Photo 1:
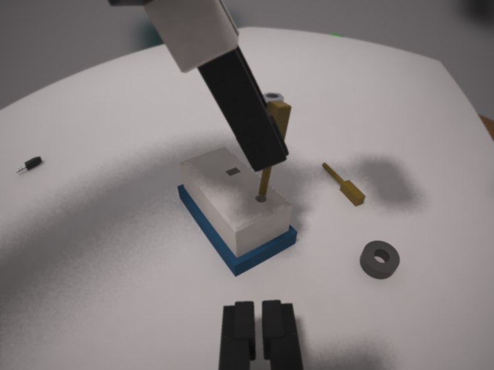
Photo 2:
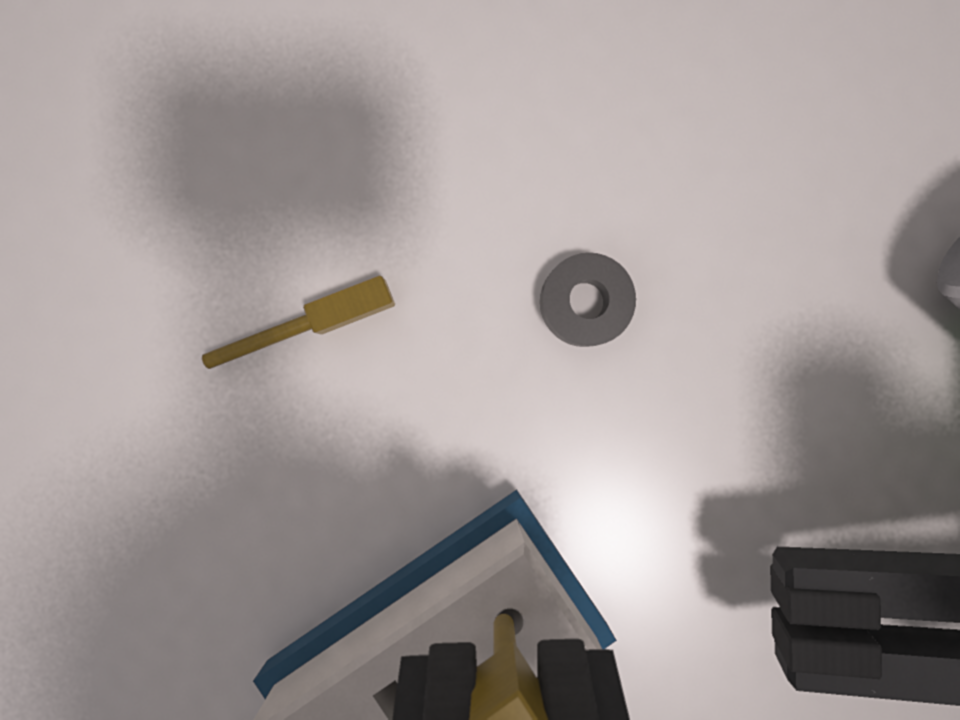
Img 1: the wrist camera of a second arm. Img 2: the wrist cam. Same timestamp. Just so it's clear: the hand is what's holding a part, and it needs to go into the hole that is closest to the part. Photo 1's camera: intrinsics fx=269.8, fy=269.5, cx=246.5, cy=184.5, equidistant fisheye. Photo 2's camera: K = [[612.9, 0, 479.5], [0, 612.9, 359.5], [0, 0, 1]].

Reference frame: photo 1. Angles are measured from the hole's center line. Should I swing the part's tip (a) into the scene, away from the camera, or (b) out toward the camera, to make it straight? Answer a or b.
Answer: a

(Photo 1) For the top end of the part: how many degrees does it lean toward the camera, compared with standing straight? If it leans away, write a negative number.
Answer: -3°

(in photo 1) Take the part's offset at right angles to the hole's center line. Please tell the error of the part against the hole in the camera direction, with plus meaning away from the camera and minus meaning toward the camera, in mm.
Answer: +1.5 mm

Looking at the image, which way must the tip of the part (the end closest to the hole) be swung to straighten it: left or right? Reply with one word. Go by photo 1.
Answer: right

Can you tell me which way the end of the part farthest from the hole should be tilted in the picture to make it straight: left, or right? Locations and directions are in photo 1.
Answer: Left

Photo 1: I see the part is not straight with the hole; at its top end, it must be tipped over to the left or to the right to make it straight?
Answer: It must be tipped to the left.
